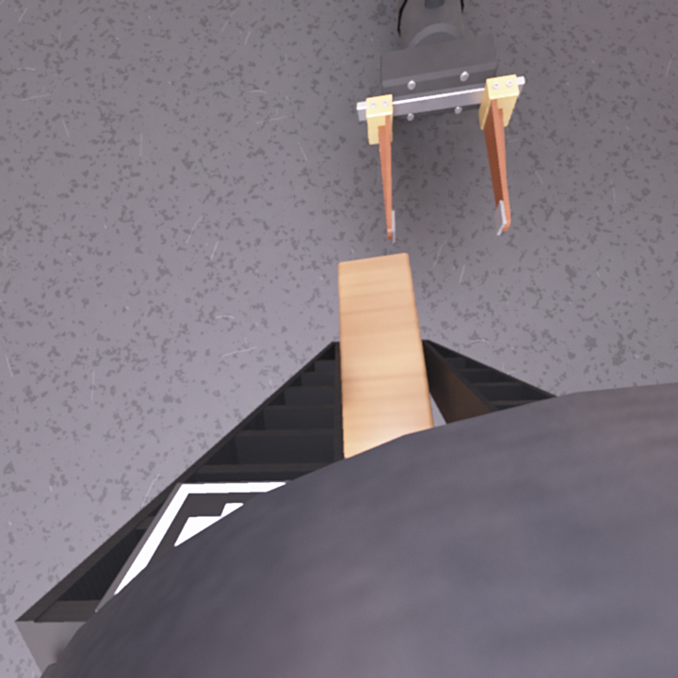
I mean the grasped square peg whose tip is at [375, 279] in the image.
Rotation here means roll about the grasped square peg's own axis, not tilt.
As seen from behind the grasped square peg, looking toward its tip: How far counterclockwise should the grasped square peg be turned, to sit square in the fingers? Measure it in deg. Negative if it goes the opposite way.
-11

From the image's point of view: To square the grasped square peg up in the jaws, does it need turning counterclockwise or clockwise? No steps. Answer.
clockwise

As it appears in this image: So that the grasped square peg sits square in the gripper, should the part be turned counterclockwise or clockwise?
clockwise

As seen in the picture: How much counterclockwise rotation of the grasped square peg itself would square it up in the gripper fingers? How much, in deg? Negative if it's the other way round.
-11
